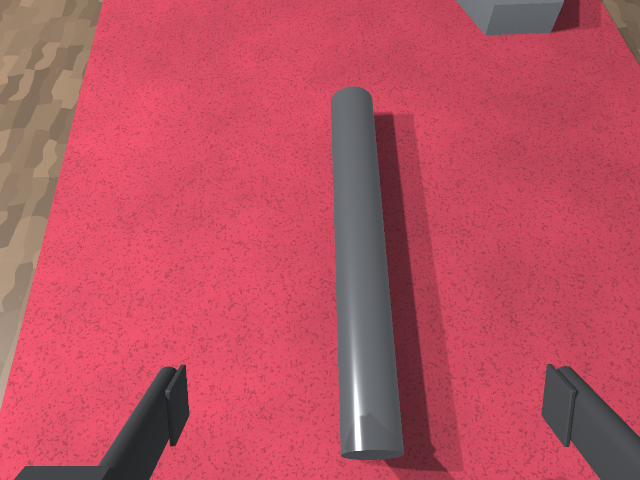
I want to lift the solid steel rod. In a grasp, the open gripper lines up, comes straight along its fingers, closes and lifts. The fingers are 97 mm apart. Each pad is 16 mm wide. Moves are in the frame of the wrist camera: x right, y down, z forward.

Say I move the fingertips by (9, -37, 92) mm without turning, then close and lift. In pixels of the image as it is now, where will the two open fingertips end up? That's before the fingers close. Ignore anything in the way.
(260, 248) and (474, 247)

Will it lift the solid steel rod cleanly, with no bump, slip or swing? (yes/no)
no

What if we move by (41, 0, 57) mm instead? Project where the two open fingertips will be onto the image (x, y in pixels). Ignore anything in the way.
(331, 346) and (584, 346)

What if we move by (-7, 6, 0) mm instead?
(163, 410) and (518, 410)

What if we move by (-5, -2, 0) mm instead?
(171, 381) and (526, 380)

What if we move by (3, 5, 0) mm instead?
(200, 406) and (556, 406)

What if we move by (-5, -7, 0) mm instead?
(170, 366) and (525, 365)

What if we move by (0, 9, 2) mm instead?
(189, 421) and (541, 421)
